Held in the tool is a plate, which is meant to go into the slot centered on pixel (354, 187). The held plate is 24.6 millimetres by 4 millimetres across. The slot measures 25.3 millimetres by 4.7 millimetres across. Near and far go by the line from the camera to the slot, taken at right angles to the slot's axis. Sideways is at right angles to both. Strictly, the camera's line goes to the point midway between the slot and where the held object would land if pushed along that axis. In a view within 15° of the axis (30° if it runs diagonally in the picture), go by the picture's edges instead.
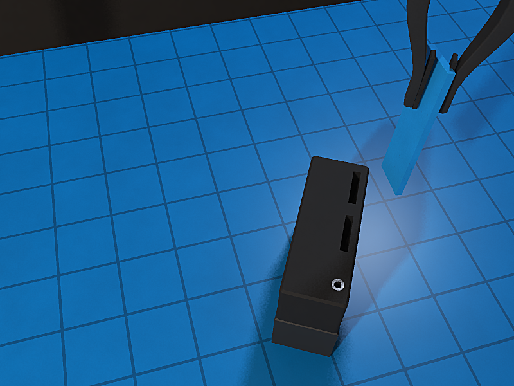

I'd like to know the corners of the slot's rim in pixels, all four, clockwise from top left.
(353, 171), (361, 172), (355, 204), (348, 202)
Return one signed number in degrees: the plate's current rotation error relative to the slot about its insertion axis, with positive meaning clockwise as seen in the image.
-24.6
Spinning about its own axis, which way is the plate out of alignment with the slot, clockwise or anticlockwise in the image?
It's out anticlockwise.
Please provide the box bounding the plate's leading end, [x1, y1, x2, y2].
[381, 165, 401, 195]
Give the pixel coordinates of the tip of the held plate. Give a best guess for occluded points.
(391, 180)
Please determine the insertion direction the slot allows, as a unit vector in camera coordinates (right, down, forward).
[-0.02, 0.59, 0.80]
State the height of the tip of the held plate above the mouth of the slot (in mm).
11.1
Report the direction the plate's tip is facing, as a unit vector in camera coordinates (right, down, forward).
[-0.09, 0.67, 0.74]
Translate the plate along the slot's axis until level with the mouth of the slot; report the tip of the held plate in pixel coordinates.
(387, 190)
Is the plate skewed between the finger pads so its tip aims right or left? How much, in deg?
2.5 degrees left
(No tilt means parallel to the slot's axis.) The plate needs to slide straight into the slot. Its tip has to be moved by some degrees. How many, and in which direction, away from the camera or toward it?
6.9 degrees, away from the camera.
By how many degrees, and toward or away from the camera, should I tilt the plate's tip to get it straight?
6.9 degrees, away from the camera.
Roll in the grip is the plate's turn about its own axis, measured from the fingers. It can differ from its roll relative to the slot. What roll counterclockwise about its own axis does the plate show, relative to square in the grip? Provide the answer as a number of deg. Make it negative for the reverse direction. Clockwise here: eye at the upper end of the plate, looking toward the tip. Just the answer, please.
24.8
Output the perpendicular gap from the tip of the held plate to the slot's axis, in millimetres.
20.1
